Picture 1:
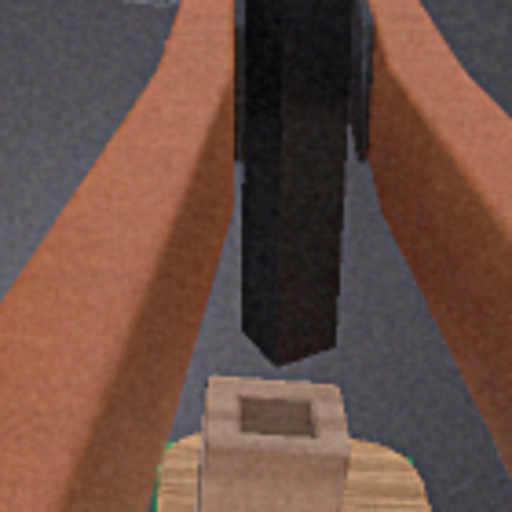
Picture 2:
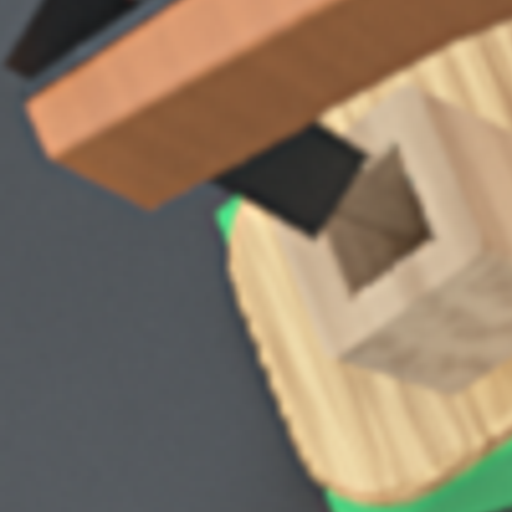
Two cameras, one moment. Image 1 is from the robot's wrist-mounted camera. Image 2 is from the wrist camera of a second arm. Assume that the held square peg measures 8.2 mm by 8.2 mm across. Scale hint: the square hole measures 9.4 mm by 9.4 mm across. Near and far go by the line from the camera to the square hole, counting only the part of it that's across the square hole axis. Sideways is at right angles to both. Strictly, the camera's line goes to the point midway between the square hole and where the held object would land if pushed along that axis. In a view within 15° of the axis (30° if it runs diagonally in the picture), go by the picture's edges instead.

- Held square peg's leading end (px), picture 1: (288,339)
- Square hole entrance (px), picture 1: (276,414)
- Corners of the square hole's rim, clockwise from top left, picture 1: (238,392), (311,398), (316,436), (239,430)
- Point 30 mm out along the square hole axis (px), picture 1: (306,192)
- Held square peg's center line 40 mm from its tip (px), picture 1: (297,28)
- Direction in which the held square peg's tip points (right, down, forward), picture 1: [0.00, 0.93, 0.38]
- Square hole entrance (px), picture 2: (370,221)
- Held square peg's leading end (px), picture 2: (306,173)
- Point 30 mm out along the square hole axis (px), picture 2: (142,130)
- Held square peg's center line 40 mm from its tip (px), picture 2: (60,23)
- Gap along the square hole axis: 11.9 mm
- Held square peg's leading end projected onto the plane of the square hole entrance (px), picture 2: (390,207)
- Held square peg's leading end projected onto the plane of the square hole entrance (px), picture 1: (276,423)
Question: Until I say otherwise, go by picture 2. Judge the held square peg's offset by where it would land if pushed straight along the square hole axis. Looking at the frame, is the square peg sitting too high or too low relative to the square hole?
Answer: Too high
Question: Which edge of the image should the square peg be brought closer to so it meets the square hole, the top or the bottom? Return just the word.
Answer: bottom
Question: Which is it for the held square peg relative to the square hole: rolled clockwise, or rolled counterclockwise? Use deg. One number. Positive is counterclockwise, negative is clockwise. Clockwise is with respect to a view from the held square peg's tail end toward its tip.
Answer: 28.1
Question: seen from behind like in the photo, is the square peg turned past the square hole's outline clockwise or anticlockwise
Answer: anticlockwise
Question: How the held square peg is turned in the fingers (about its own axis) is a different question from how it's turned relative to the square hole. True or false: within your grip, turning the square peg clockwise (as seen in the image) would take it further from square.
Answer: False
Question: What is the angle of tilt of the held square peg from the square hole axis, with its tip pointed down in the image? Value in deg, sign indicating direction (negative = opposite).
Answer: 4.3
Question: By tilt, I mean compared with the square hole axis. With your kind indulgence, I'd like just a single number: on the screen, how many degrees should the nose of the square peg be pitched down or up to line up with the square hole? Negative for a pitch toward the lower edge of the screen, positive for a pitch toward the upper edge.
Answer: +4.3°
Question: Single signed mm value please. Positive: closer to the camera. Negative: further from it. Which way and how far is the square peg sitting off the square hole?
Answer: 1.5
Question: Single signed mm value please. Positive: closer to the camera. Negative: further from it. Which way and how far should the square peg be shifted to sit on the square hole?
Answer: -1.5
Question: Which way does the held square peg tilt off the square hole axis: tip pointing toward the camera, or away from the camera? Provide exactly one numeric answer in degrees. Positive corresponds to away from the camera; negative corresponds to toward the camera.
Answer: 11.1
